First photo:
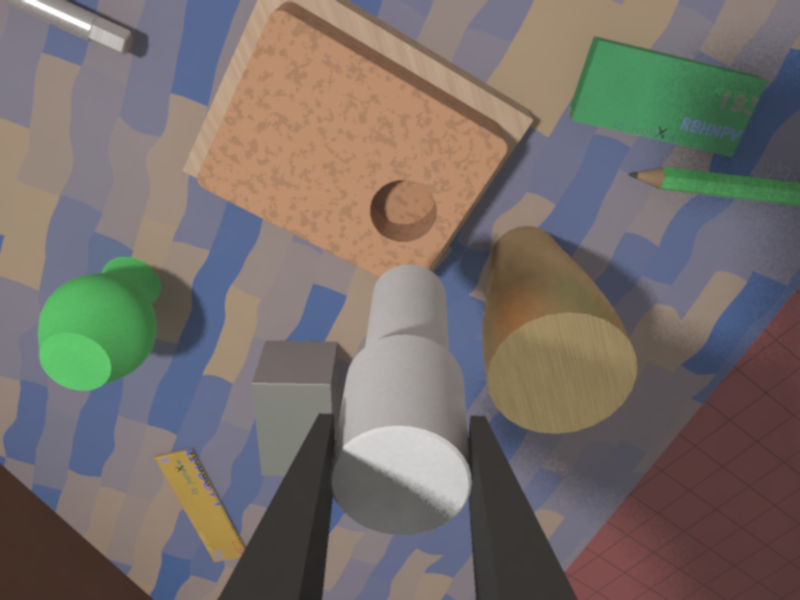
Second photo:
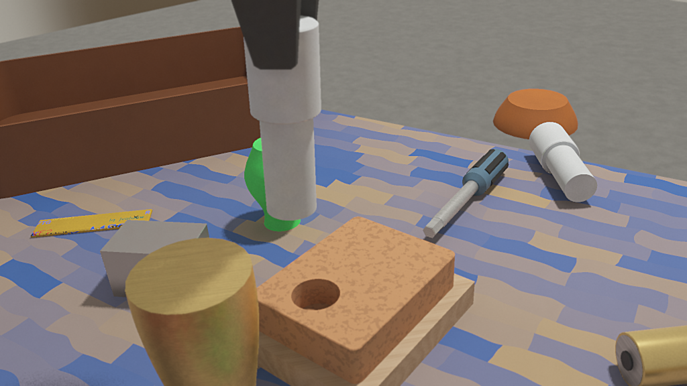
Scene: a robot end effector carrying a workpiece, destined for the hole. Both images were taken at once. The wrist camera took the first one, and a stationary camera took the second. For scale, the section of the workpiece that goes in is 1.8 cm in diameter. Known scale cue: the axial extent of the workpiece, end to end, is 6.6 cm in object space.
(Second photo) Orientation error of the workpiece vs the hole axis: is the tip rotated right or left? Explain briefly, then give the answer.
Tip at [291, 207]
30 mm back along its center line: [287, 131]
If it were straight, that would be at [283, 131]
The difference has a component of 3.8 px right
At about 2.97 px/mm, that's 3.8 / 2.97 = 1.3 mm
Its rear end leans asin(1.3 / 30) = 2° that way, so its tip points left
=> left
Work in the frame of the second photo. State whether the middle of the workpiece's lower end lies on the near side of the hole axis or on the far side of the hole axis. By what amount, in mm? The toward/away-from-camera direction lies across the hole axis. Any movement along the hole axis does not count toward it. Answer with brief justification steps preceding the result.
The second photo: tip at [291, 207], hole at [315, 294]
The first photo: tip at [409, 297], hole at [403, 211]
Let g be the gap along the axis, d the offset away from the second photo's camera, and s the offset to the right in the second photo
s ≈ -5.6 mm
In the second photo it looks 31.8 mm out along the axis: 0.78 g + 0.63 d + 0.01 s = 31.8
In the first photo it looks 1.9 mm across the axis (right is positive): -0.96 d - 0.28 s = 1.9
Solving: g = 41.1 mm, d = -0.3 mm
=> near side, 0.3 mm
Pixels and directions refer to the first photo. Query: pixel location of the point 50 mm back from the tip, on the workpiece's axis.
[403, 423]
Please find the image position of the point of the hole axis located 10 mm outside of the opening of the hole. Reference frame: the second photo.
[313, 274]
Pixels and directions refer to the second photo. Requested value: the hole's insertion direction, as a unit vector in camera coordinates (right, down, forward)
[0.05, 0.87, 0.50]
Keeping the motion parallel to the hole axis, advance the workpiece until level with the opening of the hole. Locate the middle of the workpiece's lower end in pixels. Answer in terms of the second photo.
[301, 296]
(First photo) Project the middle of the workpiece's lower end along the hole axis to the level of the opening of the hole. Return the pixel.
[409, 228]
